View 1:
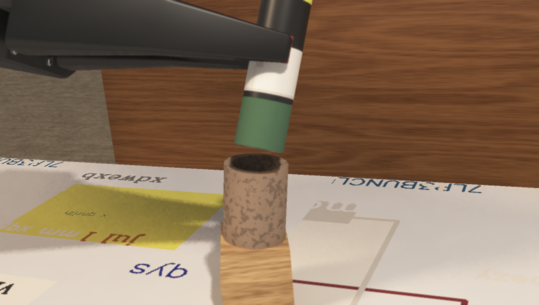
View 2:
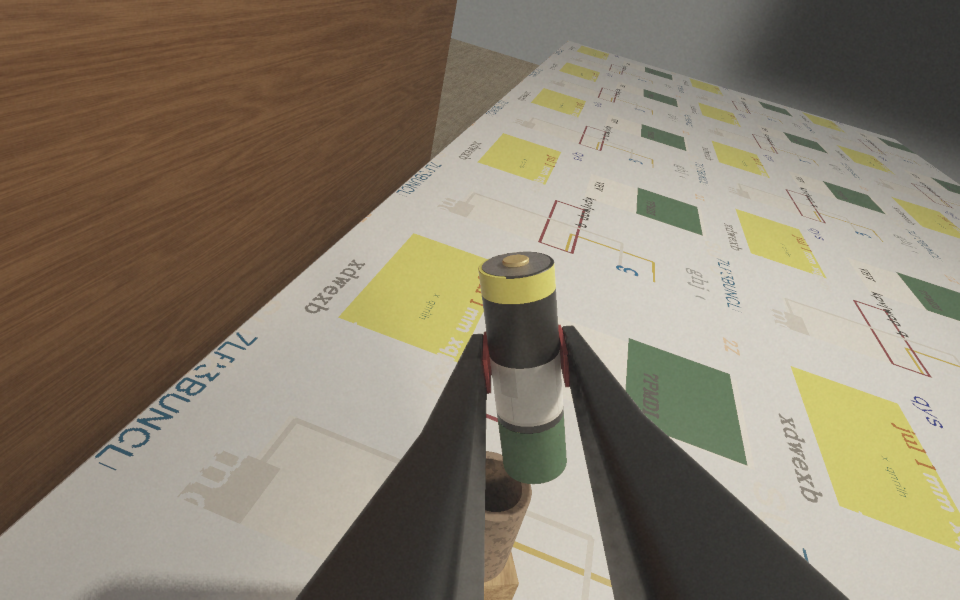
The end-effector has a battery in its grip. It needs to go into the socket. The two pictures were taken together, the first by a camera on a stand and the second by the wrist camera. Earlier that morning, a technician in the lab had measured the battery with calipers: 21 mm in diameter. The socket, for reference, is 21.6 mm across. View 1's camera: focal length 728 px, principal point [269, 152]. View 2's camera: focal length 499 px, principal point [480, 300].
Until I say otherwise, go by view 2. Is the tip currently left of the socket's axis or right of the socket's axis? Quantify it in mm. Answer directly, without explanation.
11.2 mm right
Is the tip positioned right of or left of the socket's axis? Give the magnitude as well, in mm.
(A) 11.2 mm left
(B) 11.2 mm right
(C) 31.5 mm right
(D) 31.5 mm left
B
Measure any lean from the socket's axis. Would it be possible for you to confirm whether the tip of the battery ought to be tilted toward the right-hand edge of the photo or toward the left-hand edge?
It ought to be tilted toward the left-hand edge.
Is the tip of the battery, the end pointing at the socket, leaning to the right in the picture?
Yes
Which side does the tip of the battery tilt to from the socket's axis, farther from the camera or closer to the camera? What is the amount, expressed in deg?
1° closer
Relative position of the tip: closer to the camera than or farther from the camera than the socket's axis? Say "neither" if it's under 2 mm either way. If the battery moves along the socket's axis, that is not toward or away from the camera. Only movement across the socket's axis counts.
Farther
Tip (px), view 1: [258, 148]
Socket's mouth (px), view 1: [256, 163]
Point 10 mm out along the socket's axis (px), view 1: [256, 141]
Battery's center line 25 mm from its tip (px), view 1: [269, 89]
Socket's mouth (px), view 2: [490, 483]
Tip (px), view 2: [534, 461]
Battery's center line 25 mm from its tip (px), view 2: [528, 398]
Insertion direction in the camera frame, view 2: [-0.20, 0.84, 0.50]
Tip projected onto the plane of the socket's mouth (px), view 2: [526, 483]
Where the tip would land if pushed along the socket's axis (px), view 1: [257, 173]
